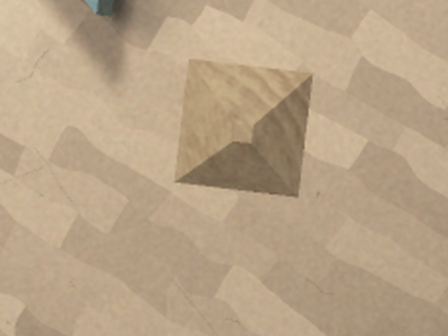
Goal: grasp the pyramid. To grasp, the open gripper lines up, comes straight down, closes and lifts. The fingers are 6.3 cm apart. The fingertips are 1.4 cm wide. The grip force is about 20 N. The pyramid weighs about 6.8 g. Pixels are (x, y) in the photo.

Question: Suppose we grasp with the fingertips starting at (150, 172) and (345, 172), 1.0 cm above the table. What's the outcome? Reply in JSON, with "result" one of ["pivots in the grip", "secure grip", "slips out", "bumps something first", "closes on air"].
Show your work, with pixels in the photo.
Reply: Way in: clear.
The fingers overlap it by 0.3 cm from their tips.
They meet a corner or a slope.
That's too steep for friction to hold.
Answer: {"result": "slips out"}
